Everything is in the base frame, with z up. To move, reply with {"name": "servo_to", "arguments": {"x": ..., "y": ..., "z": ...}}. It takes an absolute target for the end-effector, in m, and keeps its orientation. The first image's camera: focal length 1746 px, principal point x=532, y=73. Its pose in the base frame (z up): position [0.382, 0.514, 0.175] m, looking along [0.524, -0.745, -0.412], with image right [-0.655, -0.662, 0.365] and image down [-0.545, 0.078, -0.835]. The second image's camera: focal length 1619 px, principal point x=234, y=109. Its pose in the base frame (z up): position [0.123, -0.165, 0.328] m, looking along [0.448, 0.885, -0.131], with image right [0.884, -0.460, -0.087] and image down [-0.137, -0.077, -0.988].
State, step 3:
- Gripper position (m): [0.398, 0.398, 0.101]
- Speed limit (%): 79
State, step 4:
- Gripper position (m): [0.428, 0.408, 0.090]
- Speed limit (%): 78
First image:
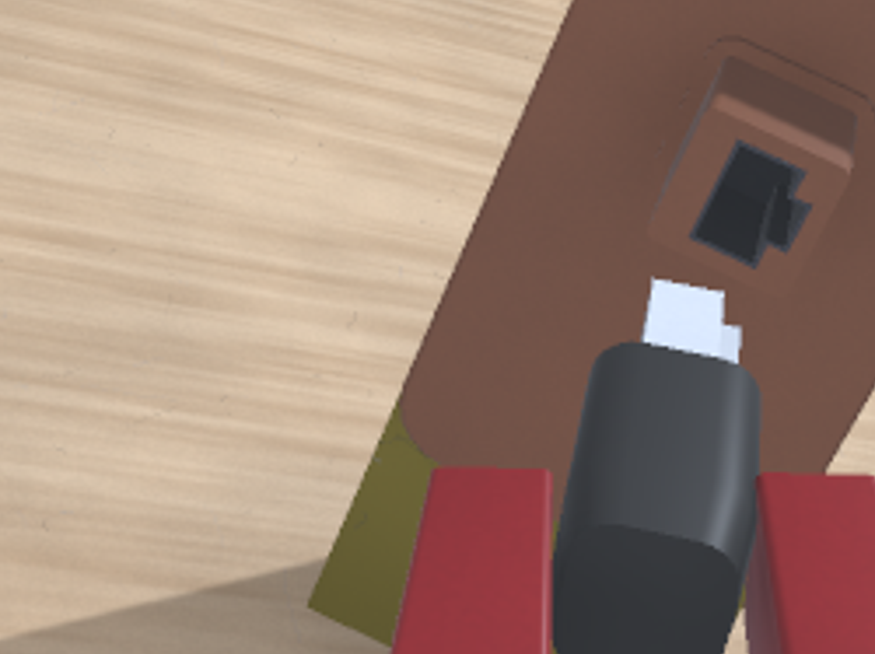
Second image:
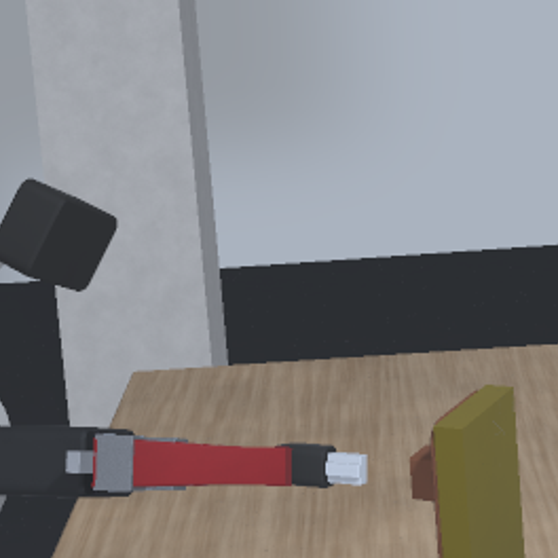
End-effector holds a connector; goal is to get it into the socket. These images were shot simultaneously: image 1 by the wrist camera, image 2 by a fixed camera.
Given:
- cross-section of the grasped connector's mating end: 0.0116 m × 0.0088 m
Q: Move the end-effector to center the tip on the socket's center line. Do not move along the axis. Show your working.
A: Now at [0.428, 0.408, 0.090]
Move by [-0.002, -0.001, 0.003]
x: 0.428 - 0.002 = 0.426
y: 0.408 - 0.001 = 0.407
z: 0.090 + 0.003 = 0.093
Final answer: {"name": "servo_to", "arguments": {"x": 0.426, "y": 0.407, "z": 0.093}}

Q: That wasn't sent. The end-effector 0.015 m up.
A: {"name": "servo_to", "arguments": {"x": 0.428, "y": 0.408, "z": 0.105}}

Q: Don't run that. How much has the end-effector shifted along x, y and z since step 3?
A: [0.030, 0.010, -0.011]
